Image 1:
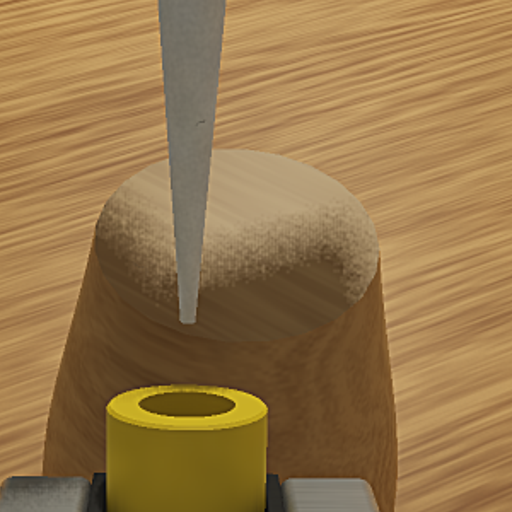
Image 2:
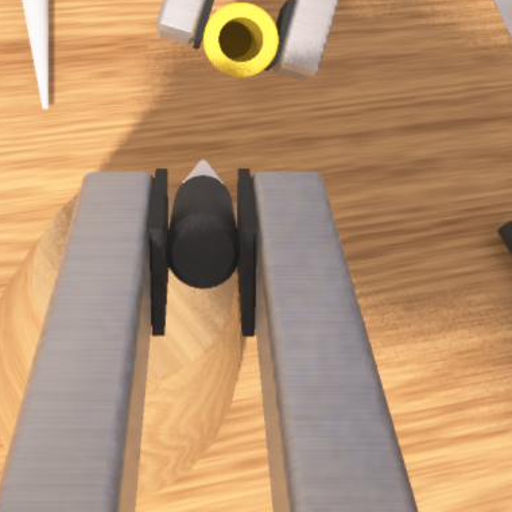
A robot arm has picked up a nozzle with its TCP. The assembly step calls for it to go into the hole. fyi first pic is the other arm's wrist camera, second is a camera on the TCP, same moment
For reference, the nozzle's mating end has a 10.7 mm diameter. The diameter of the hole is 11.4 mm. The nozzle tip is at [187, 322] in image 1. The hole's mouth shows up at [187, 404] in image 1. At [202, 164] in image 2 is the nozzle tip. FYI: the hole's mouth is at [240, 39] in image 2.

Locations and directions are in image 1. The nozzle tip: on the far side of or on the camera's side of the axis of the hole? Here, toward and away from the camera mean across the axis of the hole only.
far side

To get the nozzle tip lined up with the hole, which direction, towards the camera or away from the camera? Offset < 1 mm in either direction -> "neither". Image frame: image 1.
towards
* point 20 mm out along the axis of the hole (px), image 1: [188, 234]
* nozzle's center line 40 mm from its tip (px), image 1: [191, 41]
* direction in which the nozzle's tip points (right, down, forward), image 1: [-0.01, 0.99, 0.16]
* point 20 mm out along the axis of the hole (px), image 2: [244, 39]
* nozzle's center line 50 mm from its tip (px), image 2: [202, 201]
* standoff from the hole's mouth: 3.5 mm
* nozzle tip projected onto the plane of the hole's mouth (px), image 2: [202, 162]
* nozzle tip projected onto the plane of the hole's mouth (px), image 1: [187, 345]
